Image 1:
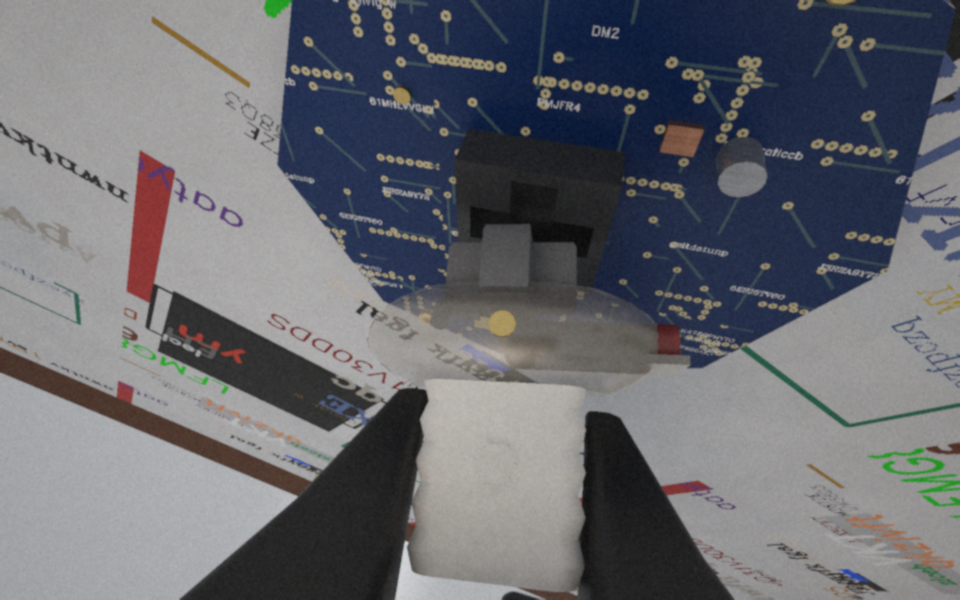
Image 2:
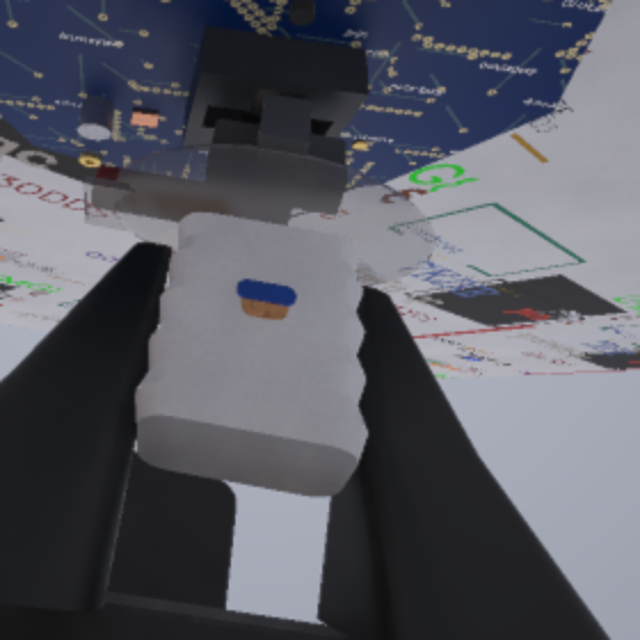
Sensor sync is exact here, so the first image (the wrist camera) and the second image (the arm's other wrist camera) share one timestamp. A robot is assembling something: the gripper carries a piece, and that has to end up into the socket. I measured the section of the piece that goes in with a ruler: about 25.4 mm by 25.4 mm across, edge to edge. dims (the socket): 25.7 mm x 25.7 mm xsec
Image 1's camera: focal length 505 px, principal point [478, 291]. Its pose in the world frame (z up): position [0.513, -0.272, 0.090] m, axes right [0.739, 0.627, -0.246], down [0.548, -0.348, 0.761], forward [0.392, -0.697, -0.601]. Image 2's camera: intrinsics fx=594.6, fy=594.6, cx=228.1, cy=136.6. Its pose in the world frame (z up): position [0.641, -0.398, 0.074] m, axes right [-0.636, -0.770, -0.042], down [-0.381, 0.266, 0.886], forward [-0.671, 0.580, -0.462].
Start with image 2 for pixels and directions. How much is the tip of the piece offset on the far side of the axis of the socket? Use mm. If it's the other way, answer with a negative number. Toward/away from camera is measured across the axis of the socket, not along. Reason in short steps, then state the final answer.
Image 2: tip at [278, 144], socket at [266, 124]
Image 1: tip at [513, 250], socket at [529, 232]
Let g be the gap along the axis, d the offset away from image 2's camera, and s the offset to the right in image 2
s ≈ 2.4 mm
In image 2 it looks 3.9 mm out along the axis: 0.88 g + 0.48 d - 0.01 s = 3.9
In image 1 it looks 4.3 mm out along the axis: 0.71 g - 0.66 d + 0.24 s = 4.3
Solving: g = 4.7 mm, d = -0.5 mm
Answer: -0.5

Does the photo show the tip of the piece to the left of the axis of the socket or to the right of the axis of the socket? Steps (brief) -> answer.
Tip at [278, 144], socket at [266, 124]
Gap along the axis ≈ 4.8 mm
Pushed straight in, it lands at [278, 123]
Its miss has a component of 11.6 px right
Scale that way ≈ 4.92 px/mm
Offset = 11.6 / 4.92 = 2.4 mm
Answer: right

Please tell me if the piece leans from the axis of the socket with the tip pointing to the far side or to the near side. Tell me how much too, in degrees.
21° to the far side

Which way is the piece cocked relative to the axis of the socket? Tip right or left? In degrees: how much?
4° right

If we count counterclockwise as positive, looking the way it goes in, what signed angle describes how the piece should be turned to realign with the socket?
-6°

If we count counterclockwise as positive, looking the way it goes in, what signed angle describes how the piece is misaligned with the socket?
6°

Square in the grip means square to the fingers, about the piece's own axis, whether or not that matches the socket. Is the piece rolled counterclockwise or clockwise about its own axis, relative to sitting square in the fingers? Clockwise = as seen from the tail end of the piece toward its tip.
counterclockwise
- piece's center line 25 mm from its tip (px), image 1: [507, 370]
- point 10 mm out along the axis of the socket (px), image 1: [519, 267]
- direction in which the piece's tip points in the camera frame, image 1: [0.07, -0.94, 0.32]
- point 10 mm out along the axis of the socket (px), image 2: [266, 168]
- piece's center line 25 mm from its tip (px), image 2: [267, 242]
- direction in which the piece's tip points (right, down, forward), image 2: [0.14, -0.65, 0.74]
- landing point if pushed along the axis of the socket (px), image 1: [518, 234]

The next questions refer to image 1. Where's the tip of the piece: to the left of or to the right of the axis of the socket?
left

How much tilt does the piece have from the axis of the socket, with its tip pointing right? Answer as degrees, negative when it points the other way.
-11
